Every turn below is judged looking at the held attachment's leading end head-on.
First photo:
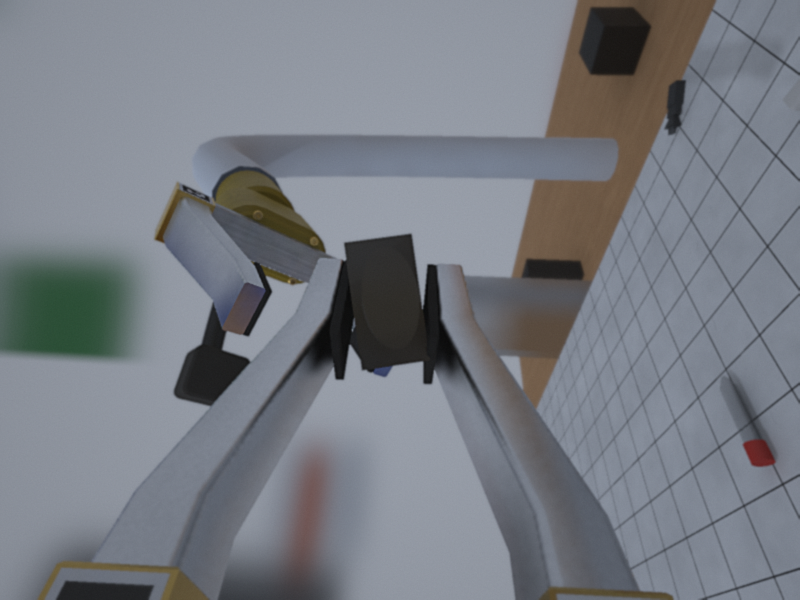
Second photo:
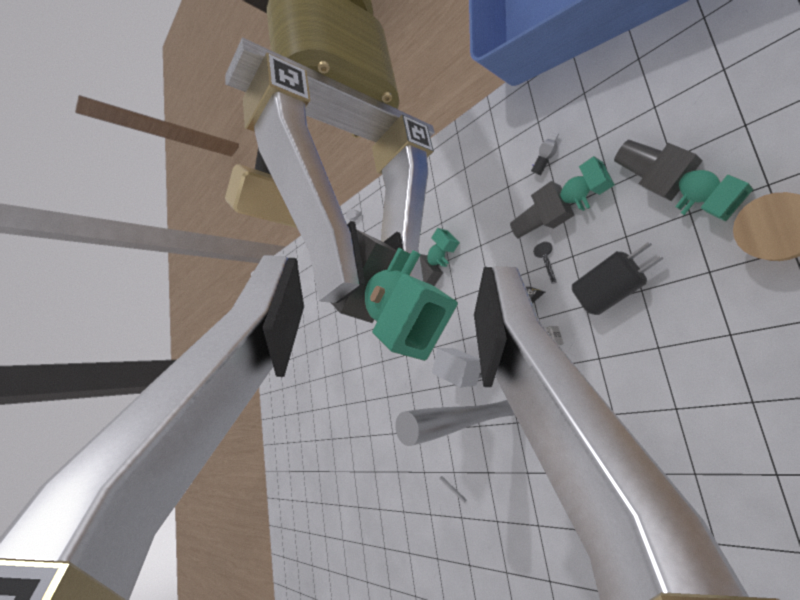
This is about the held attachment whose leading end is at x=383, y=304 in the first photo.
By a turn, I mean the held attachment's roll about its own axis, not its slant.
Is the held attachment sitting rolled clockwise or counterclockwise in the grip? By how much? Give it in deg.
clockwise, 10.8°
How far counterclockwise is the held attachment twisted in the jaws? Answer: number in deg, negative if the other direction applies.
-10.8
